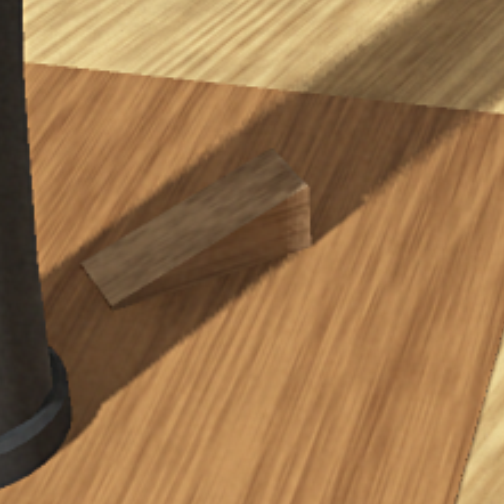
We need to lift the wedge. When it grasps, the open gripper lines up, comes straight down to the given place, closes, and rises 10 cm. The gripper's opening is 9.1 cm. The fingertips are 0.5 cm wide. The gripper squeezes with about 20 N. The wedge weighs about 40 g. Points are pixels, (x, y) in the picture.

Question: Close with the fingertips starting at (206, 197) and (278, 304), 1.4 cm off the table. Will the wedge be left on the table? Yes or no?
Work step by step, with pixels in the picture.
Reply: Way in: clear.
The fingers overlap it by 1.0 cm from their tips.
Width at the pads: 3.6 cm
Once gripped, the pads press on it head-on.
Weight: about 40 g
Center of mass: (222, 228), 0.1 cm horizontally from the middle of where it's gripped
The pads can hold that.
Answer: No
